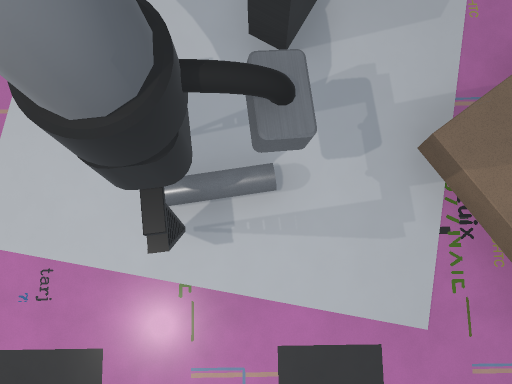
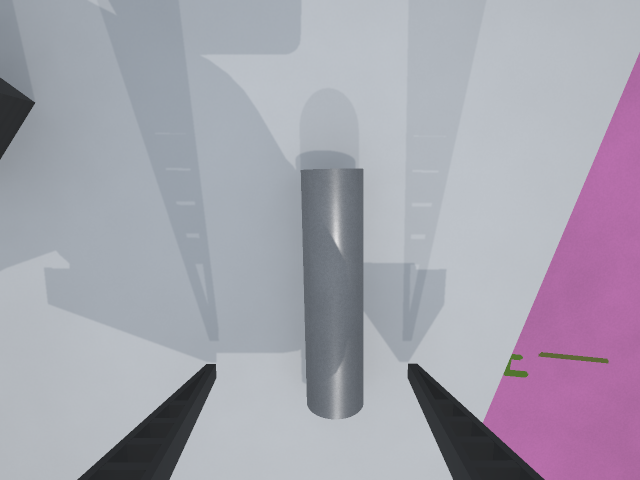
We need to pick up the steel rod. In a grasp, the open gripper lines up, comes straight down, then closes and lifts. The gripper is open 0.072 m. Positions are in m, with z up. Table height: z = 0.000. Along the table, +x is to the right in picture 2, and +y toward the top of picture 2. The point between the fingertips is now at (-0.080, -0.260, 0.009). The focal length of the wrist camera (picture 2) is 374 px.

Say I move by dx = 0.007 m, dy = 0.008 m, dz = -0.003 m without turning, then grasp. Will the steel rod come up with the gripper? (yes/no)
yes

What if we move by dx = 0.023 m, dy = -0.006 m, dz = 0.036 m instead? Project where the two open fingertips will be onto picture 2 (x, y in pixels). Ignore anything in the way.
(265, 455) and (518, 453)

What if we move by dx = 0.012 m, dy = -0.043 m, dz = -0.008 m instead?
(254, 457) and (427, 456)
